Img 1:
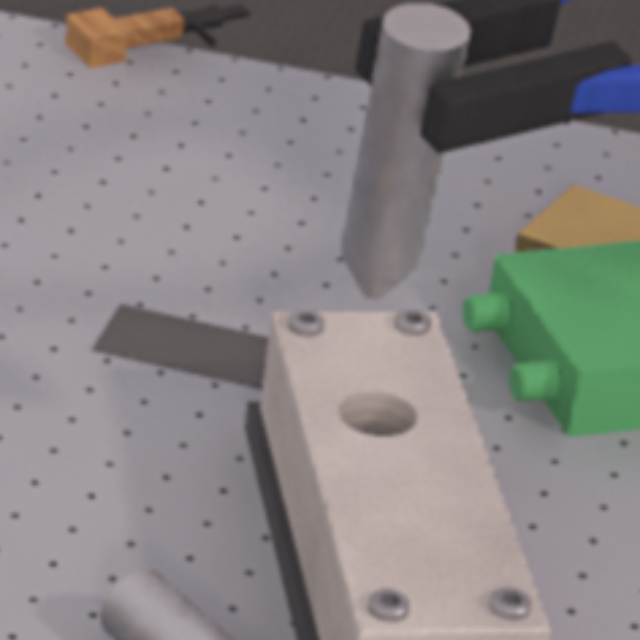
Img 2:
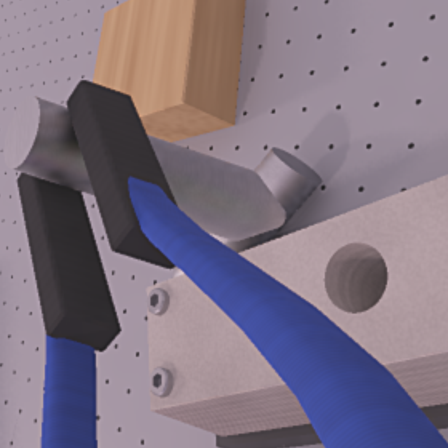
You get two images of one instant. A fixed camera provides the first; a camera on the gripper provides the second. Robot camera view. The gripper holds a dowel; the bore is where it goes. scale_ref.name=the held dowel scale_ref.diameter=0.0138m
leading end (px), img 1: (372, 292)
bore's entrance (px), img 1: (377, 413)
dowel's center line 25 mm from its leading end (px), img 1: (396, 173)
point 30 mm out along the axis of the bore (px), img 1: (399, 269)
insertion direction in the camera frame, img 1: [-0.02, 0.79, 0.61]
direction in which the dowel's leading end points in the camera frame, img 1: [-0.04, 0.73, 0.68]
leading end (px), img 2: (277, 217)
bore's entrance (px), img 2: (354, 277)
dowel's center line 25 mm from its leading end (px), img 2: (161, 178)
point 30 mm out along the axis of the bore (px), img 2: (231, 225)
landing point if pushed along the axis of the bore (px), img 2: (370, 256)
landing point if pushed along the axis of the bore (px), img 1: (356, 400)

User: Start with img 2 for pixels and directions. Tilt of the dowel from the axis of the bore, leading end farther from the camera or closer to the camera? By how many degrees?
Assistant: 4° closer

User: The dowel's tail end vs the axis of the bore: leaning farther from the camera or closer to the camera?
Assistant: farther

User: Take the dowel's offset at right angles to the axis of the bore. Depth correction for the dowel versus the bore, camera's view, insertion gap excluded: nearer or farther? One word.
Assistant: farther

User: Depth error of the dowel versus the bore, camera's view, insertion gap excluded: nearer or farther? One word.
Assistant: nearer

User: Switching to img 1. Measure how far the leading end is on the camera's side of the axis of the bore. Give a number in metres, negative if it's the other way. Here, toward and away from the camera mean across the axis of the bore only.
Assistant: -0.0033
